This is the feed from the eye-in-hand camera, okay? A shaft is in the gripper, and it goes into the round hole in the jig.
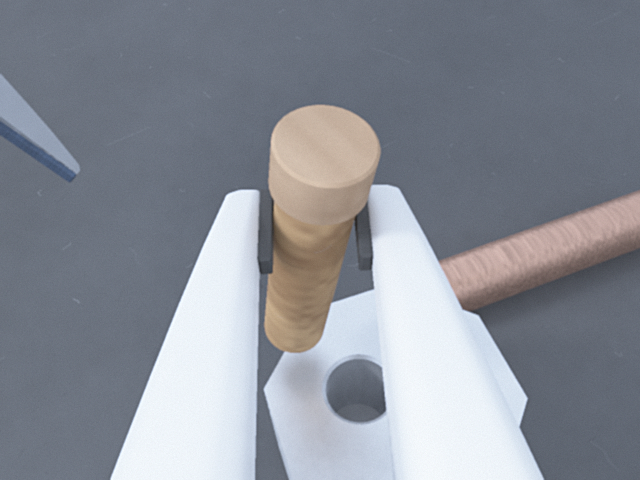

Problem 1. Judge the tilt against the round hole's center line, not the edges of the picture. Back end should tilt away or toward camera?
away
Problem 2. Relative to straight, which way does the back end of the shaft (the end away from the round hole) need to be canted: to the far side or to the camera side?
Far side
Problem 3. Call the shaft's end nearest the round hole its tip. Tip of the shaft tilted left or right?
Left
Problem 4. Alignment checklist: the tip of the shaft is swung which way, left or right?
left
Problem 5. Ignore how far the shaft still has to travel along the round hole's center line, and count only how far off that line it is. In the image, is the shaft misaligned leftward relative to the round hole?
Yes
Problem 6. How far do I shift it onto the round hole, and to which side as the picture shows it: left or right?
15.3 mm to the right
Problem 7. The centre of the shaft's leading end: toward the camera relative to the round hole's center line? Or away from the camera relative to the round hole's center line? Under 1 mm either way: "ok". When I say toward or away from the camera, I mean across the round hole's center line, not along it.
away
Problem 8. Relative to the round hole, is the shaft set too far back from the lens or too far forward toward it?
Too far back from the lens, 11.5 mm.
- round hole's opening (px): (359, 388)
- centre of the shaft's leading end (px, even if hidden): (293, 328)
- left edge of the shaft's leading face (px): (272, 328)
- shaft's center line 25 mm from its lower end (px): (302, 278)
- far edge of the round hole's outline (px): (356, 357)
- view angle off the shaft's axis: 25.4 degrees
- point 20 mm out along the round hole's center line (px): (360, 351)
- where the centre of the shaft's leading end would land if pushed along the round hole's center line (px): (297, 350)
